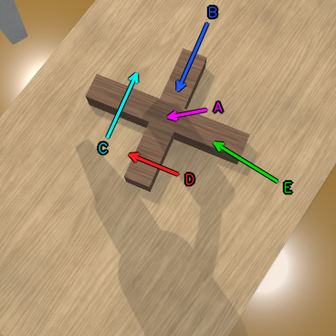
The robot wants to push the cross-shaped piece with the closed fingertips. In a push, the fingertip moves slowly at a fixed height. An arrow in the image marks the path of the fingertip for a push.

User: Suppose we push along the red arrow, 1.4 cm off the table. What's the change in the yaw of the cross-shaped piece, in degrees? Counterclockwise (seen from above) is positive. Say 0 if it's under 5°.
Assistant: -23
